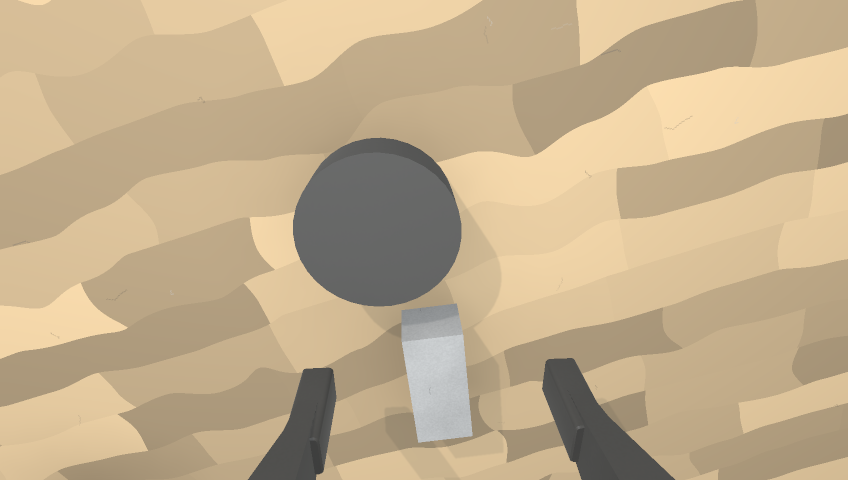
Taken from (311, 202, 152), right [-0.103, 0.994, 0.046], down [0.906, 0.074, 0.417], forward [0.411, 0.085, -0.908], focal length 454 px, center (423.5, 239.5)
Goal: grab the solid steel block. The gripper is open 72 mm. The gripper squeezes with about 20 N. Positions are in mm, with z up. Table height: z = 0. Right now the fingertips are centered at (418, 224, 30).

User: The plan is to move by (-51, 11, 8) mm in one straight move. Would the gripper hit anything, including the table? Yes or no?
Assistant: No

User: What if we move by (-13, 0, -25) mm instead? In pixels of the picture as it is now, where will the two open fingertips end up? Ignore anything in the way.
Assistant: (344, 309) and (532, 303)
